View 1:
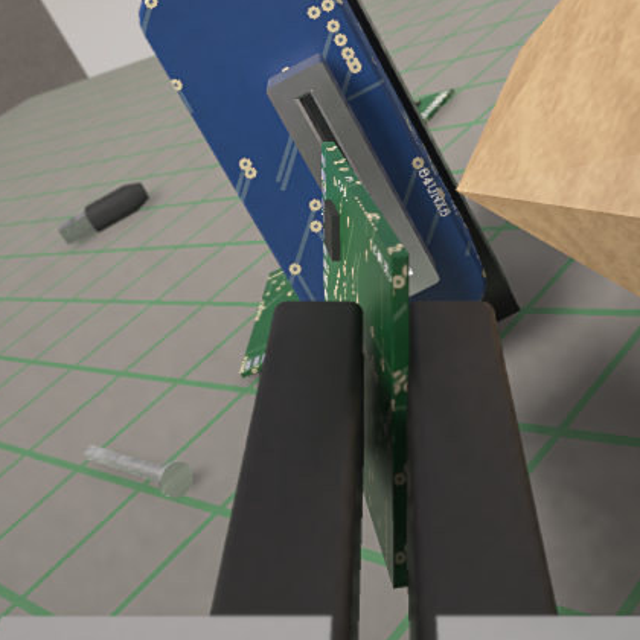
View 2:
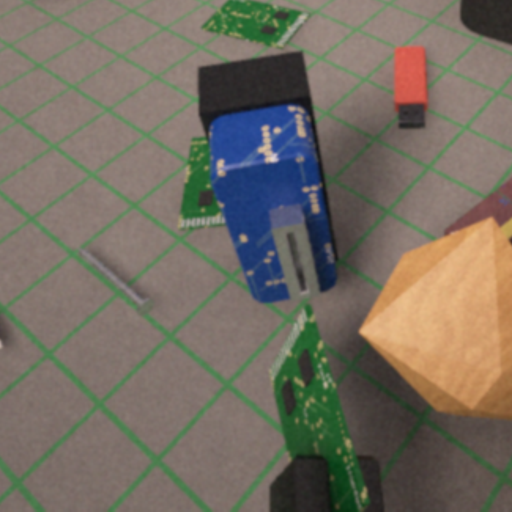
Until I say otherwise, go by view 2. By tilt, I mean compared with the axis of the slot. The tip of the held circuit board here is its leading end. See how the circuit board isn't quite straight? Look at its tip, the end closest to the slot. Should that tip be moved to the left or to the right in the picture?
Right
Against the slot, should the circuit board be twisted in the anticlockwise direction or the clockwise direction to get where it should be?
anticlockwise
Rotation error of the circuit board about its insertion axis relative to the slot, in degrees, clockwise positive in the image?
+27
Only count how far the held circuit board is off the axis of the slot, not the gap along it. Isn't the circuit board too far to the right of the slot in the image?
No
